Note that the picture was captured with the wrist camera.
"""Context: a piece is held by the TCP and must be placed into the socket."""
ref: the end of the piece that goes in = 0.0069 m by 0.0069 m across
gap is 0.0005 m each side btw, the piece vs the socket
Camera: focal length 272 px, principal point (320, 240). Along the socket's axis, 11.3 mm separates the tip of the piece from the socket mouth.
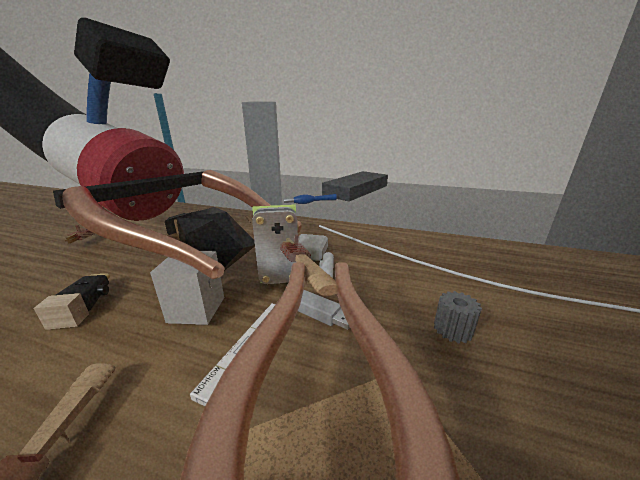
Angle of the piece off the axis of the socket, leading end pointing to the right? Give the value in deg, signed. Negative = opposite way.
-17

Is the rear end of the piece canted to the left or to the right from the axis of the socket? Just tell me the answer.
right

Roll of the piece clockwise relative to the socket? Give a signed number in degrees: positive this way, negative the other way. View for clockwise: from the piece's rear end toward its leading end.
12

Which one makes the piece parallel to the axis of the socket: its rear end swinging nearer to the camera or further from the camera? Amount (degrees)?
further, 1 degree

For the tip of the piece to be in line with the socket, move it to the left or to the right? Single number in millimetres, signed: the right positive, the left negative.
-6.1

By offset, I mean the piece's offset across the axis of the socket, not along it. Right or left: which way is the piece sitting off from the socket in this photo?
right

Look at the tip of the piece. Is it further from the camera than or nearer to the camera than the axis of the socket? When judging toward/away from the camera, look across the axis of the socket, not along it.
further
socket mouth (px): (277, 228)
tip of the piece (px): (287, 242)
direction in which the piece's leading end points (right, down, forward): [-0.43, -0.36, 0.83]
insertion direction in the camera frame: [-0.15, -0.41, 0.90]
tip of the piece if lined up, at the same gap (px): (277, 234)
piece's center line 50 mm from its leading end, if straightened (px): (291, 280)
